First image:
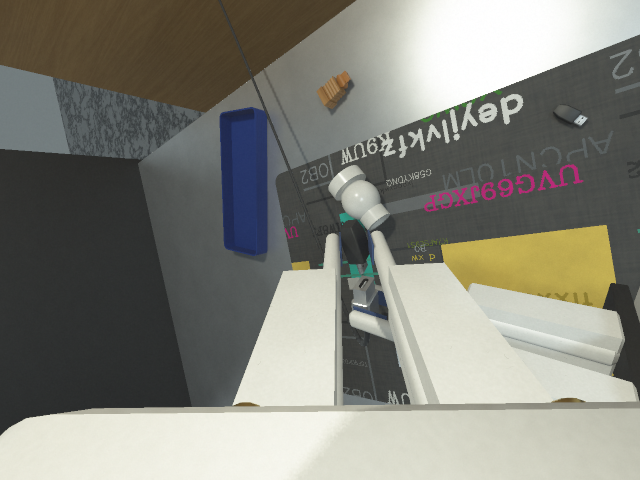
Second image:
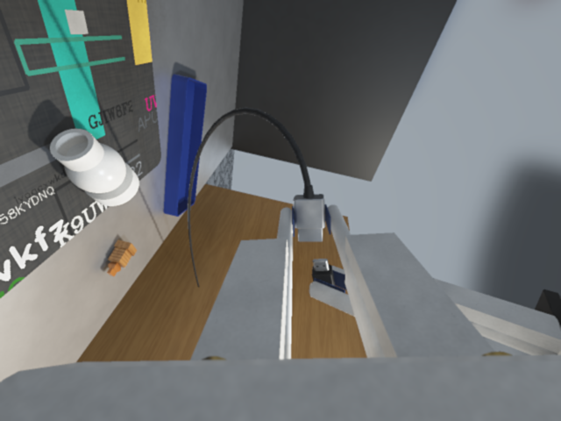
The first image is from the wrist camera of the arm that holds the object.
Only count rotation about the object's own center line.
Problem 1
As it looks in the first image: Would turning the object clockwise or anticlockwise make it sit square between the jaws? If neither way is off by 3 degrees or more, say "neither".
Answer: anticlockwise

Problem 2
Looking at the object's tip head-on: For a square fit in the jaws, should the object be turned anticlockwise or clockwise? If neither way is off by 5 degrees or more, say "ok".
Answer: clockwise

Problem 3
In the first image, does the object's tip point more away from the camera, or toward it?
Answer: away

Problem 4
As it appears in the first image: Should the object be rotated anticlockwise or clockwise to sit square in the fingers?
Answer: anticlockwise

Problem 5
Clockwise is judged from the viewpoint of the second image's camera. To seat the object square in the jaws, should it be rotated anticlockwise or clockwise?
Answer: clockwise
